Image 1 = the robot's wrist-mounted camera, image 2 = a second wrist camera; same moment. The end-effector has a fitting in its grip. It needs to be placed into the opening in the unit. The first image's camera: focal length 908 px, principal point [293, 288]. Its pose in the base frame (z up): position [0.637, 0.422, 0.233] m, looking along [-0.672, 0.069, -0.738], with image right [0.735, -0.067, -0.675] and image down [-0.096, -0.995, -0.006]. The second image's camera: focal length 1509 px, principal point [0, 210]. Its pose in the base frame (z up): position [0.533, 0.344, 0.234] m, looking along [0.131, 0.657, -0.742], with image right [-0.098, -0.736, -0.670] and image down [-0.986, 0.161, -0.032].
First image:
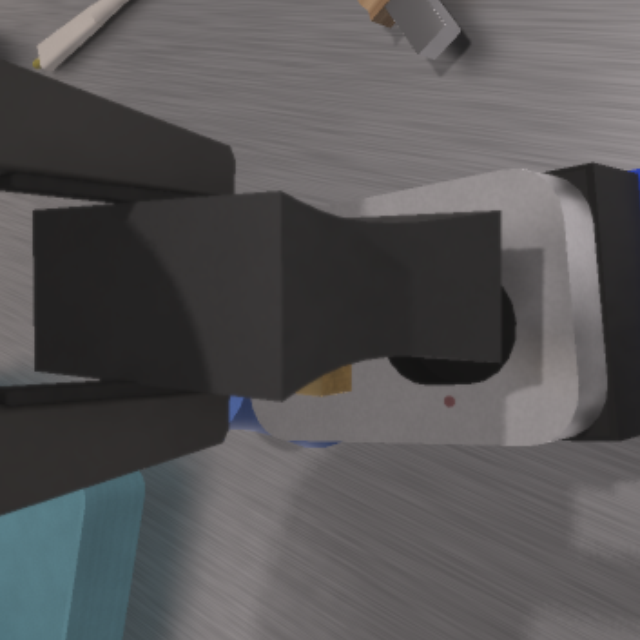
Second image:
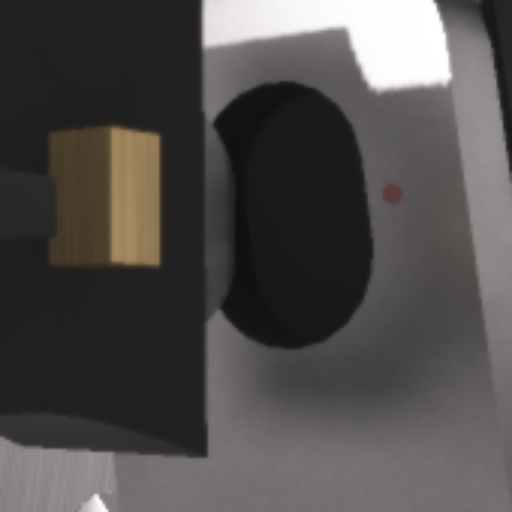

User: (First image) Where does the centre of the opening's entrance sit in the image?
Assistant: [444, 327]
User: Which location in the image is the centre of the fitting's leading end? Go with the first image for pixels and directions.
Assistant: [407, 284]
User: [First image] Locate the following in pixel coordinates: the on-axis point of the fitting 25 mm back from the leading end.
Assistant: [310, 287]
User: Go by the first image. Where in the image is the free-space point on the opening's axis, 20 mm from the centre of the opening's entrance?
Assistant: [373, 330]
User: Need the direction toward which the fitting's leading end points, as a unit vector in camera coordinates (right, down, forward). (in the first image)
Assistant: [0.65, -0.02, 0.76]
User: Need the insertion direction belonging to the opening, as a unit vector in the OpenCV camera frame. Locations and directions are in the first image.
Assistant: [0.68, 0.01, 0.74]
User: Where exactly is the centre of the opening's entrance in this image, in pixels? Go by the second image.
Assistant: [280, 214]
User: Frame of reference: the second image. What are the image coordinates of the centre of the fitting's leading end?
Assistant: [165, 224]
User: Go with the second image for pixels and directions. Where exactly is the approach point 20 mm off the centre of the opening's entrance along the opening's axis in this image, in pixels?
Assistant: [164, 208]
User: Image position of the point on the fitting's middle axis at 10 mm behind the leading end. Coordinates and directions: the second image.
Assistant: [105, 218]
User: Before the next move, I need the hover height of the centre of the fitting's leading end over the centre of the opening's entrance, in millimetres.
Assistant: 9.9 mm
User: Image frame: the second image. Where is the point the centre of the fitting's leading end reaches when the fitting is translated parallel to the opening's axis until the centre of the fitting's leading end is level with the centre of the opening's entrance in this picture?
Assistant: [220, 226]
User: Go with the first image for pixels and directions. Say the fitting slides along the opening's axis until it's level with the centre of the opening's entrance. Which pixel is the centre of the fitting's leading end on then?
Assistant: [440, 284]
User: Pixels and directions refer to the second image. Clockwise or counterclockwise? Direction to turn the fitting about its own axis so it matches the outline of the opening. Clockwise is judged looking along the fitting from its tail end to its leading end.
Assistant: counterclockwise
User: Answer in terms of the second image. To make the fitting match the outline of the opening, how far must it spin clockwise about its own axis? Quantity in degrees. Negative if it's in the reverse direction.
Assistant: -6
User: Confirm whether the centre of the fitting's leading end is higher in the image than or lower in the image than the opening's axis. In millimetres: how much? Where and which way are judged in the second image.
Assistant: lower, 1.5 mm
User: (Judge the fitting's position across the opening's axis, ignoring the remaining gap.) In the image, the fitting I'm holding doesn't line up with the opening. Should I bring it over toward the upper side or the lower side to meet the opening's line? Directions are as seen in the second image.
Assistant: upper
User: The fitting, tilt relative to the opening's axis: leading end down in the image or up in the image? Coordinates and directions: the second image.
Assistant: down
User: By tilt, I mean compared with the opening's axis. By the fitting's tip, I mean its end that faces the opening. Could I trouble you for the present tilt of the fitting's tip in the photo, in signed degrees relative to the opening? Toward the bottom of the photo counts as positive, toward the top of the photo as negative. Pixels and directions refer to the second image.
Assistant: +2°
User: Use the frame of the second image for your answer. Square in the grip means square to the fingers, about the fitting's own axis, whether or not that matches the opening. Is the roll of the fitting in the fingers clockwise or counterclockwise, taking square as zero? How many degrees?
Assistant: 0°
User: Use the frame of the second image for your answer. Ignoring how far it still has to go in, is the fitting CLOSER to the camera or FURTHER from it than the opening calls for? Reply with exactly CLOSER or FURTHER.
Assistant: FURTHER
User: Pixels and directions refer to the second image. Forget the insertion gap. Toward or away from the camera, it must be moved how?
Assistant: Toward the camera
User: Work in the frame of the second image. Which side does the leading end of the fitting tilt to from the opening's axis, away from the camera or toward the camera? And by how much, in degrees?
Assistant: away, 1°
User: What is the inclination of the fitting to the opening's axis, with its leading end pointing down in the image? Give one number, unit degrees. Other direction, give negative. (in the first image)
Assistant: -2
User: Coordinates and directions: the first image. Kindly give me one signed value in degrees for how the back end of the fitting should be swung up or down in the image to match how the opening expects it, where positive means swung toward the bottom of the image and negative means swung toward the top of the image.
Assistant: -2°
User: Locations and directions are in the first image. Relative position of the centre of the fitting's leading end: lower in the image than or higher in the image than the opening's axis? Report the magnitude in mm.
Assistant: higher, 7.3 mm
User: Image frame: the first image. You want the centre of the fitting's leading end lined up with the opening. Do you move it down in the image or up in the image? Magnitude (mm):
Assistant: down, 7.3 mm
